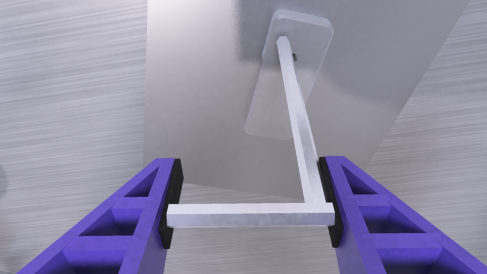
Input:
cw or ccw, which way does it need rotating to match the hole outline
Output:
cw
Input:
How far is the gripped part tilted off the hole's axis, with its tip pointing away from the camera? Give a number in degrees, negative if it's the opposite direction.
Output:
1
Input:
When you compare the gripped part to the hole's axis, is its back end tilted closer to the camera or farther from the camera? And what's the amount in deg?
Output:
closer, 1 deg
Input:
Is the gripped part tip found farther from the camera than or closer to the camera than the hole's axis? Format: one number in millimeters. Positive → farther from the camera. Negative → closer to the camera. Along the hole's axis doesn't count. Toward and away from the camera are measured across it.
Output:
-8.5
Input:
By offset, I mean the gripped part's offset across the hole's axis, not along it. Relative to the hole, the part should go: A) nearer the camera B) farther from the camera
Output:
B
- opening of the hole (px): [289, 59]
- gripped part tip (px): [282, 41]
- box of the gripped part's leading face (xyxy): [276, 36, 288, 46]
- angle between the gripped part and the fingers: 0 deg
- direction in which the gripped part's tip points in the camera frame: [0.00, -0.62, 0.78]
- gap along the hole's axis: 1.8 mm
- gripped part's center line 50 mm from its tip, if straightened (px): [300, 131]
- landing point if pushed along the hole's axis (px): [282, 39]
